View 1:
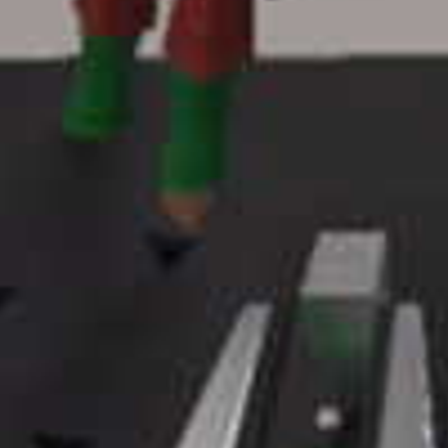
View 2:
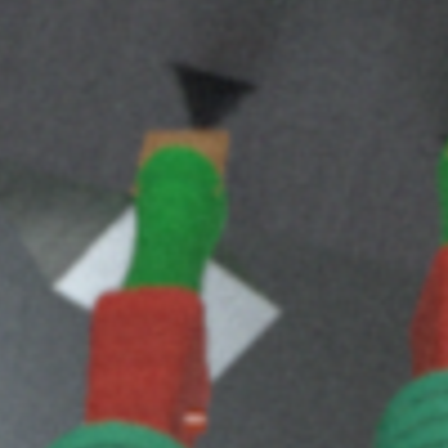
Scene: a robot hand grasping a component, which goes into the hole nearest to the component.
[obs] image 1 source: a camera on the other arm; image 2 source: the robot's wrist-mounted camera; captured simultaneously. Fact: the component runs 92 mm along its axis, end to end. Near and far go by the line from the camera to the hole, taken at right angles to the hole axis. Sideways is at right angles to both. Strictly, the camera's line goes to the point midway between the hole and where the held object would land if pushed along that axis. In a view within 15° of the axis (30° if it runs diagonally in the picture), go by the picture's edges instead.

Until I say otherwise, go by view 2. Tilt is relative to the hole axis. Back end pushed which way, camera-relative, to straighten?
Away from the camera.
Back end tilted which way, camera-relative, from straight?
Toward the camera.
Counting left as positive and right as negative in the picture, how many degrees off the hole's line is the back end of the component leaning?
-4°
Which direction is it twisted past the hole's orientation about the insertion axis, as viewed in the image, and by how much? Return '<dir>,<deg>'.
counterclockwise,15
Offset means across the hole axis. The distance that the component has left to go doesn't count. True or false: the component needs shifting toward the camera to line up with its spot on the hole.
True
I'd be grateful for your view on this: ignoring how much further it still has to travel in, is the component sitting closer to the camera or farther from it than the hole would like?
farther
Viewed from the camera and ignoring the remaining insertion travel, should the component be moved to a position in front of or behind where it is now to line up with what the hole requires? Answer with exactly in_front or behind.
in_front
